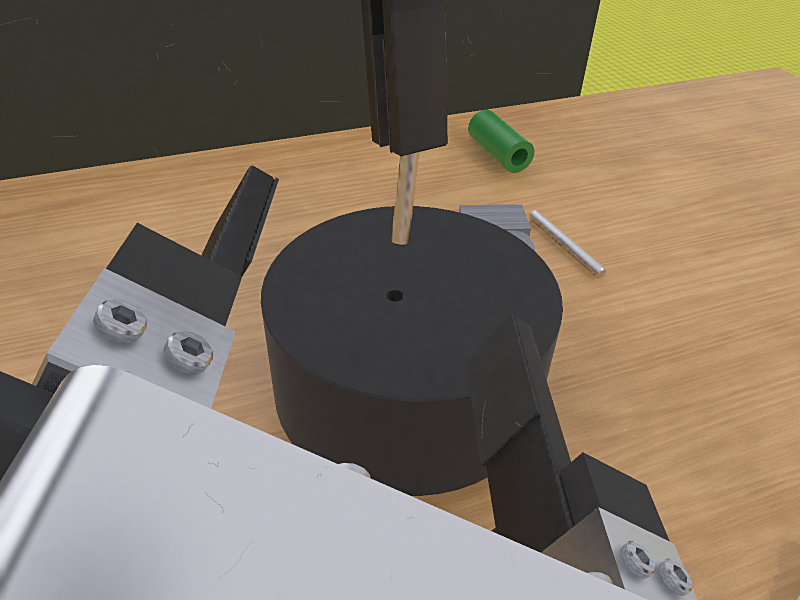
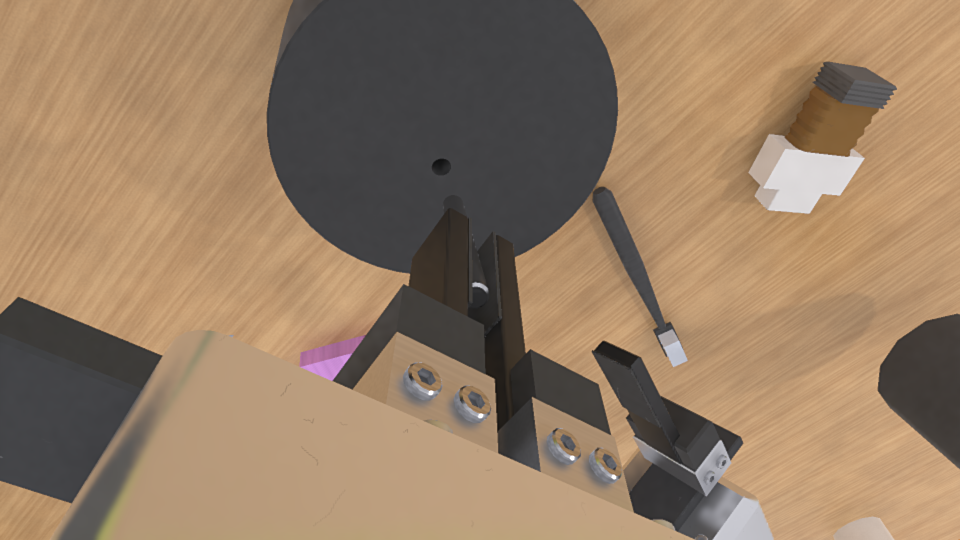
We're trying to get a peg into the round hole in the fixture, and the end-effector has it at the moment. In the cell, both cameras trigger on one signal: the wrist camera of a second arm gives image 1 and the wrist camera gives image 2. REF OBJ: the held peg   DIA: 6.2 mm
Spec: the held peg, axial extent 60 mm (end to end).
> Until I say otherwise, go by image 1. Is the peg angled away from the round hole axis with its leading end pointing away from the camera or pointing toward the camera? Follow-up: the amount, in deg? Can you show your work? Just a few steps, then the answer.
If it were straight, the peg would be seen about 54° from end-on
It's seen about 69° from end-on
Its back end leans 69 - 54 = 15° away from the camera, so its leading end points toward the camera
=> 15° toward

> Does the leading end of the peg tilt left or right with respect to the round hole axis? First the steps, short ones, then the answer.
Leading end at (399, 242)
20 mm back along its center line: (406, 186)
If it were straight, that would be at (401, 192)
The difference has a component of 4.5 px right
At about 3.06 px/mm, that's 4.5 / 3.06 = 1.5 mm
Its back end leans asin(1.5 / 20) = 4° that way, so its leading end points left
=> Left
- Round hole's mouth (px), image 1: (395, 295)
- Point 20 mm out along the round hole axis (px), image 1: (396, 251)
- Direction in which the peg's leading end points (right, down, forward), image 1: [-0.10, 0.90, 0.43]
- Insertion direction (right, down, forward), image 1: [-0.03, 0.76, 0.65]
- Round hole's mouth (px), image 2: (441, 167)
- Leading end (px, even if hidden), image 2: (452, 204)
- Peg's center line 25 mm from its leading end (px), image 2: (460, 235)
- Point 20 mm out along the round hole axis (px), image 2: (449, 201)
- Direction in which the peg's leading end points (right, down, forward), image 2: [-0.12, -0.42, 0.90]
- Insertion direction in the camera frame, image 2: [-0.16, -0.64, 0.75]
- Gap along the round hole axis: 23.4 mm
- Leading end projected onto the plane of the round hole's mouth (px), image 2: (443, 164)
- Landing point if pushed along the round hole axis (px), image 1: (398, 294)
